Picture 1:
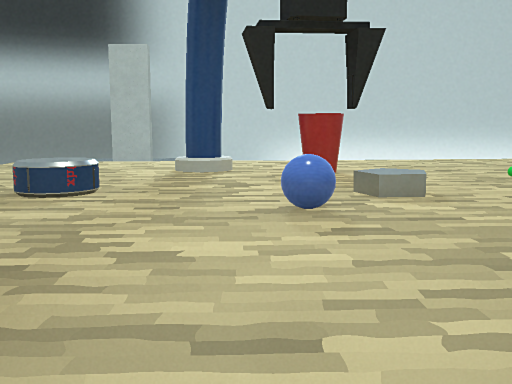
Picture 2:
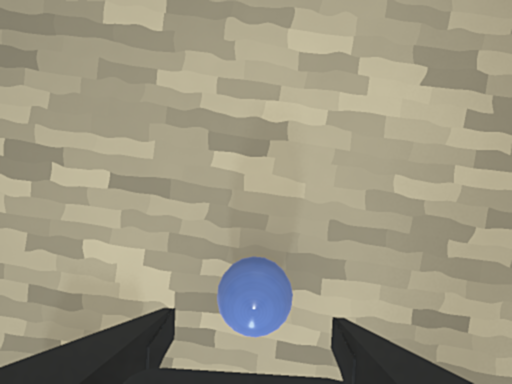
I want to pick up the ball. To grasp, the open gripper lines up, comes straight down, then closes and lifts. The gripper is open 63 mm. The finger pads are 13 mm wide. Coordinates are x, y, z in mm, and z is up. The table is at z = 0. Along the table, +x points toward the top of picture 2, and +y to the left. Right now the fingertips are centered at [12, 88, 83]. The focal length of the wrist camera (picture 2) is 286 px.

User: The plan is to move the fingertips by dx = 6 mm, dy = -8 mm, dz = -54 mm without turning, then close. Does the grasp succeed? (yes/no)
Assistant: no
